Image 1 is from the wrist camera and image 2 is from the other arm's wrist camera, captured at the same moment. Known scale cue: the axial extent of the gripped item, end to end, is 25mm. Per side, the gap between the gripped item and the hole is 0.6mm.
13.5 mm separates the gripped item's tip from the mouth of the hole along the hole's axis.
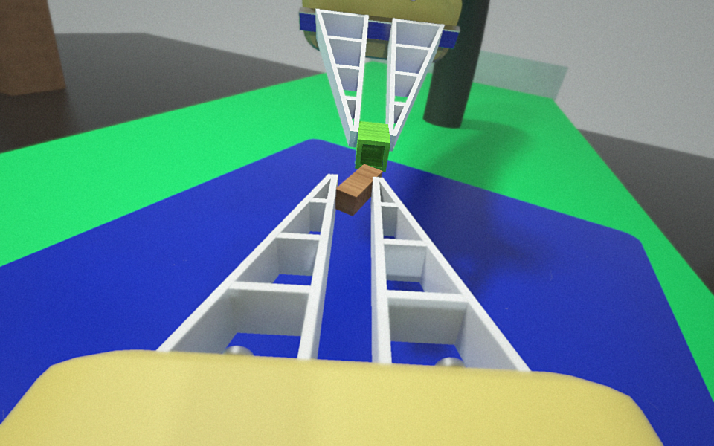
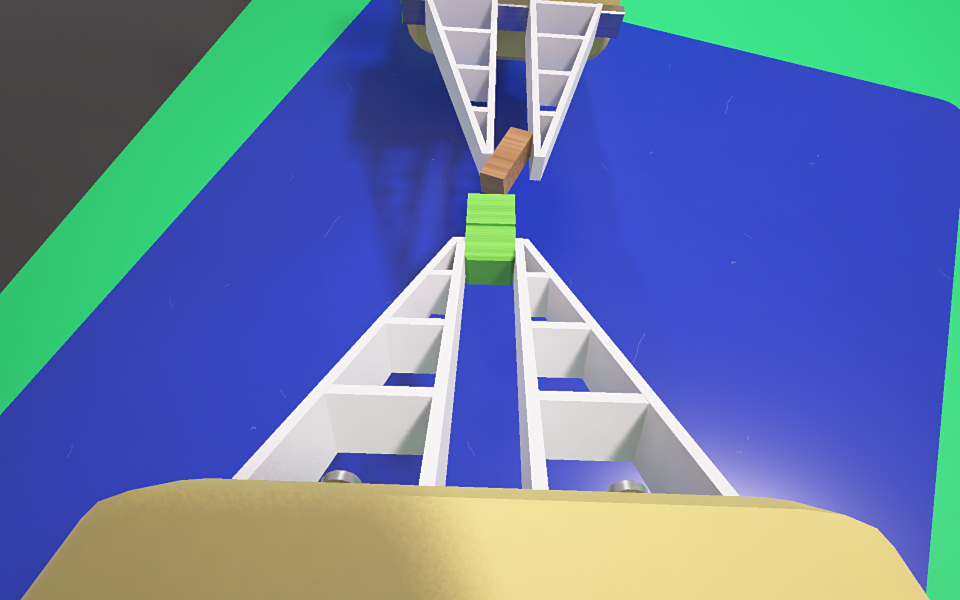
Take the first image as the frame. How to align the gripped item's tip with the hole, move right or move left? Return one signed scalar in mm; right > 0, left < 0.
+0.5

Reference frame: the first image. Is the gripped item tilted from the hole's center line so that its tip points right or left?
right

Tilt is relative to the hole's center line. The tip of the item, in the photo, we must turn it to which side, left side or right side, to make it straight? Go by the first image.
left

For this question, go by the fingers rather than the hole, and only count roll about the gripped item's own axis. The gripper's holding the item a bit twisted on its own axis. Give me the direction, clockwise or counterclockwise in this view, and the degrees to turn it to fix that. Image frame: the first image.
Counterclockwise, 7°

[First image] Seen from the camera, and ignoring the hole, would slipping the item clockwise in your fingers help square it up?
No

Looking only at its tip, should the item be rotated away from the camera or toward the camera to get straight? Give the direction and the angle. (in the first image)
Toward the camera, 3°

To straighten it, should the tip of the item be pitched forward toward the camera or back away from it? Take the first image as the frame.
The tip should be pitched forward toward the camera.

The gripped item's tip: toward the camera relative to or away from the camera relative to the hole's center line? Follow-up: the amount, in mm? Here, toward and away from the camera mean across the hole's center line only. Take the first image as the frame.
3.1 mm away

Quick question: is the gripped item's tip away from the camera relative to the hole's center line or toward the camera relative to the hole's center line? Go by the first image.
away
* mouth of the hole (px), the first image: [372, 156]
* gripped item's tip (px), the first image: [371, 176]
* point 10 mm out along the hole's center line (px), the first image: [372, 165]
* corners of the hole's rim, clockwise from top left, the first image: [362, 144], [384, 146], [381, 167], [360, 164]
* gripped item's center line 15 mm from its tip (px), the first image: [355, 191]
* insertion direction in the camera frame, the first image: [0.02, -0.56, 0.83]
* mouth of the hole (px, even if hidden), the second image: [491, 209]
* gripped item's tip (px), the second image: [492, 185]
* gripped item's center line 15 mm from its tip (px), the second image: [510, 157]
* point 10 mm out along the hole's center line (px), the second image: [491, 186]
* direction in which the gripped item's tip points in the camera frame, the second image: [-0.44, 0.76, -0.48]
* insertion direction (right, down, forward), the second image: [-0.03, 0.85, -0.53]
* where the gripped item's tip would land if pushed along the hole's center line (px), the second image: [491, 216]
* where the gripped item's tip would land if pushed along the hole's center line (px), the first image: [371, 162]
